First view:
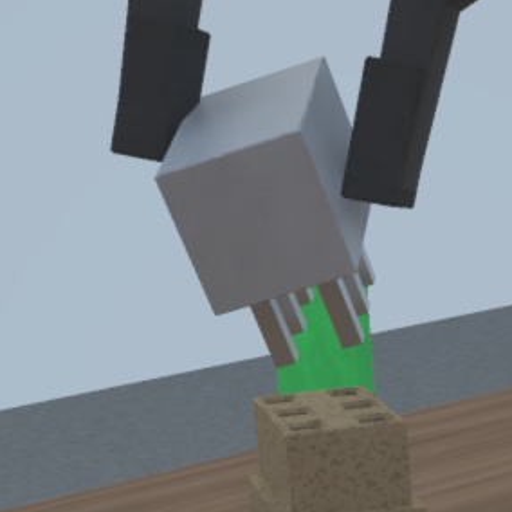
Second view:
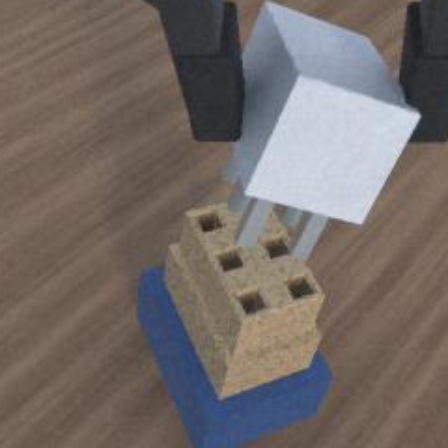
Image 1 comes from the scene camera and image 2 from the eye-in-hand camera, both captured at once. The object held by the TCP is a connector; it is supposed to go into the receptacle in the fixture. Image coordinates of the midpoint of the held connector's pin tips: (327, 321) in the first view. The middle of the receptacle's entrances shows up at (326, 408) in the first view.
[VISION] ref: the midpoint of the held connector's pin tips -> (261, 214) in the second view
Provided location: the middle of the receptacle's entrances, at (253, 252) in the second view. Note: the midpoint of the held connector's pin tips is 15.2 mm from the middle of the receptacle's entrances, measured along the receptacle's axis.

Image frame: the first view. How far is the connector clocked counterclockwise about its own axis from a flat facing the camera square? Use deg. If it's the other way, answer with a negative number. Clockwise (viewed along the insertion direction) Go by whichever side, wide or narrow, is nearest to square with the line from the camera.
-15

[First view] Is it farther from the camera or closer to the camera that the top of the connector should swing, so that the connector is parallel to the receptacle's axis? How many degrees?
14° farther

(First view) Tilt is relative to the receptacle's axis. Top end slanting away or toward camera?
toward

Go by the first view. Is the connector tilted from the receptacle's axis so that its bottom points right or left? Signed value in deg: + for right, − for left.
+17

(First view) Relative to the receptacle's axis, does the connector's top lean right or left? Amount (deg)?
17° left

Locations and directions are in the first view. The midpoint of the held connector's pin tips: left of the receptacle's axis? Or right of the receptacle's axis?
right

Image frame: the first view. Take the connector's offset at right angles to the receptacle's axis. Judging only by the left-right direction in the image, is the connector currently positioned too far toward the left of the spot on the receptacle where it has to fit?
No

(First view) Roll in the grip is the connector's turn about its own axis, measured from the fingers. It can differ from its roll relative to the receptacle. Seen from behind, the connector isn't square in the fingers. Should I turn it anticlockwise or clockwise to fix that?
clockwise

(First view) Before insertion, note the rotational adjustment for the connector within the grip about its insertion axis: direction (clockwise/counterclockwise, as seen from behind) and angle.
Clockwise, 14°

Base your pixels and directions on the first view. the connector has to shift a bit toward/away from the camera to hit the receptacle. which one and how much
toward, 1.3 mm

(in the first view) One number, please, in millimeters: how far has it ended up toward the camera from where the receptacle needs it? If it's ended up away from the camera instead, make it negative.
-1.3 mm

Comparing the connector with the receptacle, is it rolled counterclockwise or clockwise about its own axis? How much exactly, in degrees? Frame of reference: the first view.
21° clockwise

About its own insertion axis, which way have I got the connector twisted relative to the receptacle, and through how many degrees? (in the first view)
Clockwise, through 21 degrees.
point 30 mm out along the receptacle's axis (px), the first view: (314, 238)
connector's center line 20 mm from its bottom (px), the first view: (286, 219)
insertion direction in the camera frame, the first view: [0.07, 0.97, 0.25]
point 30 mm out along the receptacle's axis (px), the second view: (277, 163)
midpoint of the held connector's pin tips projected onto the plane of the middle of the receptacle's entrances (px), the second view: (250, 257)
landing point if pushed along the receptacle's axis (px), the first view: (333, 406)
